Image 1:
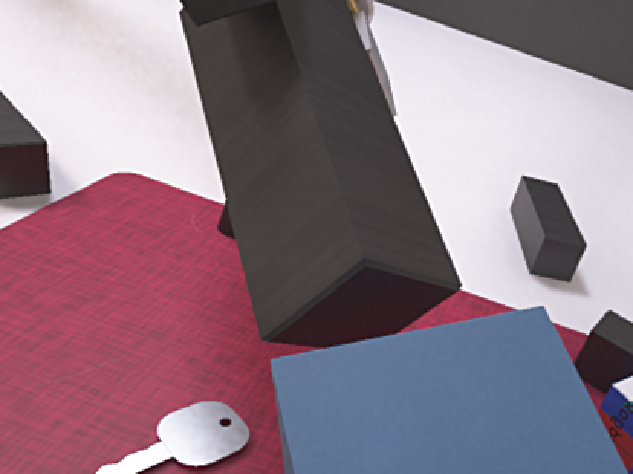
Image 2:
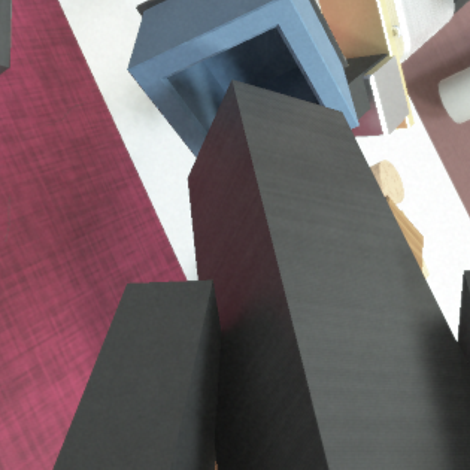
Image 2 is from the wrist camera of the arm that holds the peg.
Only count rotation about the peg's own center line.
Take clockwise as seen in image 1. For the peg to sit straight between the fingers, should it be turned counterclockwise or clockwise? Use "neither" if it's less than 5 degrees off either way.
Clockwise

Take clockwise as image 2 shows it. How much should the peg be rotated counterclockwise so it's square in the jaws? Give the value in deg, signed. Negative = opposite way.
+29

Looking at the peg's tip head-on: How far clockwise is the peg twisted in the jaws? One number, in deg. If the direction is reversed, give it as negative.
-29
